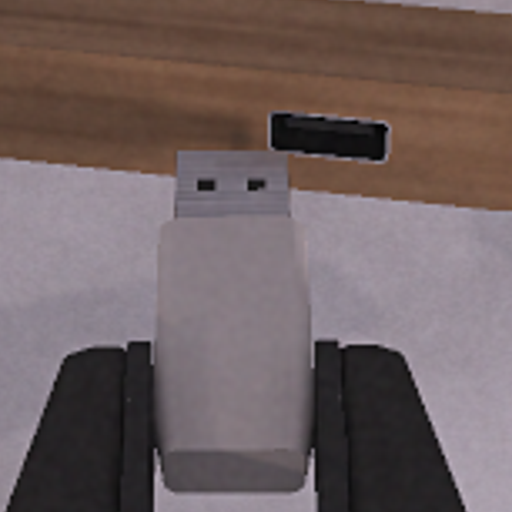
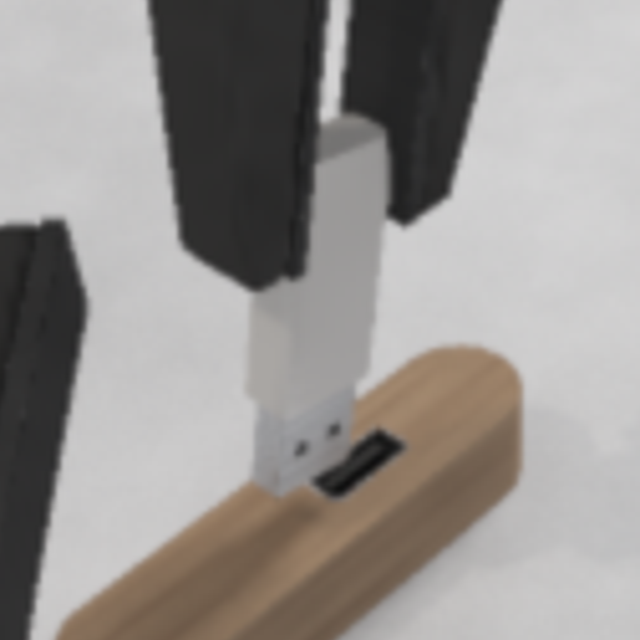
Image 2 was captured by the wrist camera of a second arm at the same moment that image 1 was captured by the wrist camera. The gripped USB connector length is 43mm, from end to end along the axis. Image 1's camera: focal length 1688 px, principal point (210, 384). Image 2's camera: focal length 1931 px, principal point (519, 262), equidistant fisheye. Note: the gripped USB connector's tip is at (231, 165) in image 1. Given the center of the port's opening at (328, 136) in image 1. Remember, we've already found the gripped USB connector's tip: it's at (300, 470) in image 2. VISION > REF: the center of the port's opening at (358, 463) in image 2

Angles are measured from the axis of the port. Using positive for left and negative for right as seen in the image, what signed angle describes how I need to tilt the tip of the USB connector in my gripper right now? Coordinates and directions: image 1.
-10°
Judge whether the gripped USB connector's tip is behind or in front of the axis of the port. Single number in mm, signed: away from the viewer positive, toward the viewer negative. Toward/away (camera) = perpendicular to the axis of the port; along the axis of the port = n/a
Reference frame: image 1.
2
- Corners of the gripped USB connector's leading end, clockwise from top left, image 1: (175, 149), (287, 148), (287, 180), (176, 181)
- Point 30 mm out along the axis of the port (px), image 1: (288, 329)
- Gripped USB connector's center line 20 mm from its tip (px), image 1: (233, 296)
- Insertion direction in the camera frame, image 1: [0.18, -0.72, 0.67]
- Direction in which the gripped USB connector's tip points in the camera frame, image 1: [0.00, -0.74, 0.67]
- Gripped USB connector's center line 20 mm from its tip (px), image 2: (312, 323)
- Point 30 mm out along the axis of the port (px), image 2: (346, 265)
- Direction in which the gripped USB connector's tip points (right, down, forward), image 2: [-0.13, 0.86, 0.50]
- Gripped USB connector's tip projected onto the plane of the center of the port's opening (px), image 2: (303, 508)
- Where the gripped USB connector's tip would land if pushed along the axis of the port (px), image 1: (241, 129)
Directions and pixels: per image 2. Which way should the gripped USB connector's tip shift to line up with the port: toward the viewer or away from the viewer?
Away
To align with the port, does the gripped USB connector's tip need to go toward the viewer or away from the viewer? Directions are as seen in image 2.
Away
